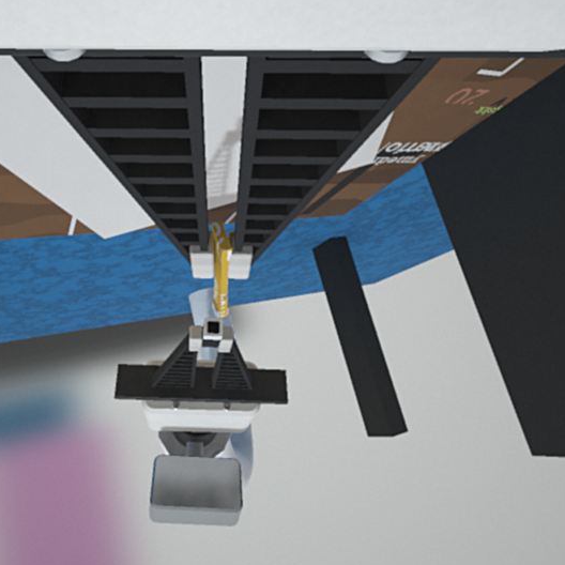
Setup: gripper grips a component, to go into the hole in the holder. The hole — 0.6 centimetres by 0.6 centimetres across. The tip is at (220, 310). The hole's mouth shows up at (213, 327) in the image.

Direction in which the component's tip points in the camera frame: [0.01, 0.38, 0.93]
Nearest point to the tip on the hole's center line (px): (220, 301)
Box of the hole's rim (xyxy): [207, 321, 219, 333]
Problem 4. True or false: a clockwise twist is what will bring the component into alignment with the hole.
True
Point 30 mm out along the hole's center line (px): (218, 308)
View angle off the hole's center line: 16°
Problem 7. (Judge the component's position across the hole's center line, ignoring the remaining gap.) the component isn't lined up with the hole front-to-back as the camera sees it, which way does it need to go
back, away from the camera
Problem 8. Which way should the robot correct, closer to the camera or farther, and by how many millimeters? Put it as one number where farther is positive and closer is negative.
+3.7 mm
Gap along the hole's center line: 0.0390 m
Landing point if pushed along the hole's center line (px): (213, 335)
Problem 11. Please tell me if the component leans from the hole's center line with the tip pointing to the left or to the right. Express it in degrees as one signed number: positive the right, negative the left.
5
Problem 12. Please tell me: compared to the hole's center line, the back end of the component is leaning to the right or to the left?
Left
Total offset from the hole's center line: 0.0038 m
